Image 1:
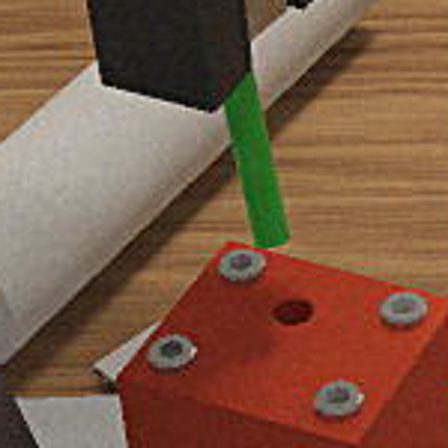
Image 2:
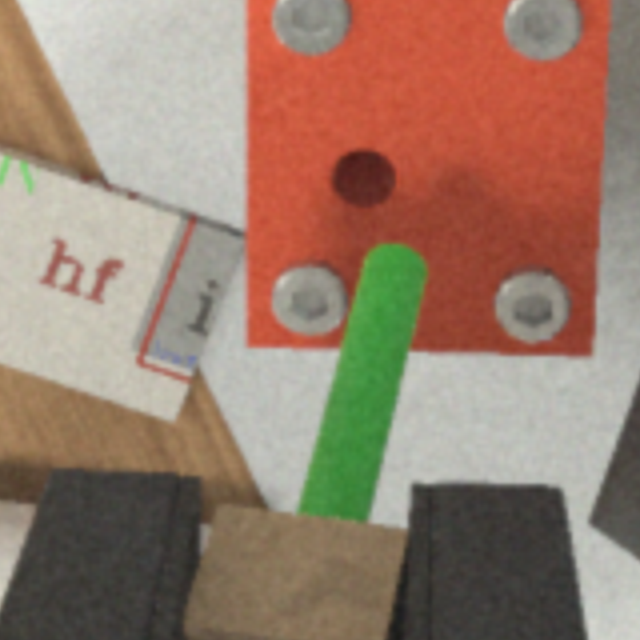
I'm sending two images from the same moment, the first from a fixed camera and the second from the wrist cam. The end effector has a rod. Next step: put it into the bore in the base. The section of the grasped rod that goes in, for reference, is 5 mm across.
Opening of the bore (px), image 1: [293, 310]
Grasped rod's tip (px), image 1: [272, 239]
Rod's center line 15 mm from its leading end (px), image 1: [250, 142]
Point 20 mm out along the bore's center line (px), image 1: [280, 200]
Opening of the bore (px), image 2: [364, 180]
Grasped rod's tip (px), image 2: [395, 269]
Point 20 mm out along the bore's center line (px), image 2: [355, 295]
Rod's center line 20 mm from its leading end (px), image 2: [348, 452]
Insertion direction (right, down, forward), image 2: [0.03, -0.27, 0.96]
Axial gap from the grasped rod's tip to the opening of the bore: 15.4 mm
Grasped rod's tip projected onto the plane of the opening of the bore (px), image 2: [399, 182]
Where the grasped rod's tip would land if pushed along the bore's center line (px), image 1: [282, 324]
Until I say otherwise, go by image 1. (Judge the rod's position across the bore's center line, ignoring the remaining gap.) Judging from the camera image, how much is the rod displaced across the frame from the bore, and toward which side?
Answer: 1.7 mm toward the left
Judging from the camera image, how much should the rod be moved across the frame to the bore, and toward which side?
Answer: 1.7 mm toward the right
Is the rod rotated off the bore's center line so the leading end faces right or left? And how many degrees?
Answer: 5° right
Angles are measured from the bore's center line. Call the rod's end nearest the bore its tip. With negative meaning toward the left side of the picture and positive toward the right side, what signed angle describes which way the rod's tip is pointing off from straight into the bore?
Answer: +5°
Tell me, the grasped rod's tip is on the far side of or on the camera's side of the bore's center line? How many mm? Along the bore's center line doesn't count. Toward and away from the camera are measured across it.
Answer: 2.4 mm to the camera's side
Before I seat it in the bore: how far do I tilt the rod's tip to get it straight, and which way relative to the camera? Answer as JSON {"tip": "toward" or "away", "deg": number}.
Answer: {"tip": "away", "deg": 14}
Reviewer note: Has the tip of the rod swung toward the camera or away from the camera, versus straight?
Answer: The tip has swung 14° toward the camera.
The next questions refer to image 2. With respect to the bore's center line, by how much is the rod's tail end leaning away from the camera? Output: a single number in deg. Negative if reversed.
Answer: 12
